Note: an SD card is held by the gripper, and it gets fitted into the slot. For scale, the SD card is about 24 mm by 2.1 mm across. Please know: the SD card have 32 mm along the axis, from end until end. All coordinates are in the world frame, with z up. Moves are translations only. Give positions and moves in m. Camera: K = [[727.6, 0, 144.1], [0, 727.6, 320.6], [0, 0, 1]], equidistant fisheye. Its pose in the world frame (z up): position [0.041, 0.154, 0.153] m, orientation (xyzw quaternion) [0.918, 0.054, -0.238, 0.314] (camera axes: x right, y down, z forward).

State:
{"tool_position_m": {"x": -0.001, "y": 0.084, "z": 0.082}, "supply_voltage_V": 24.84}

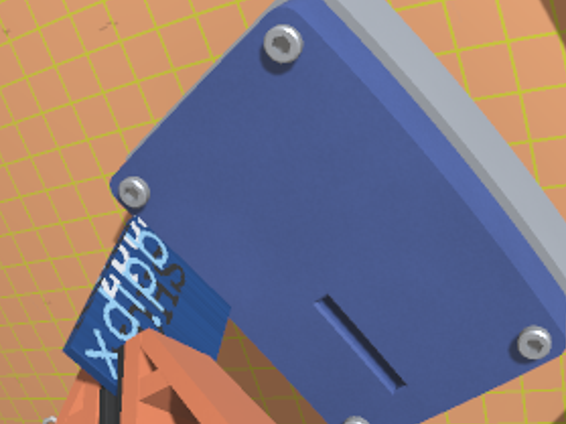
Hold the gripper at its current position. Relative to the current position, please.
{"x": 0.000, "y": 0.000, "z": 0.000}
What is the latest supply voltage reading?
24.84 V
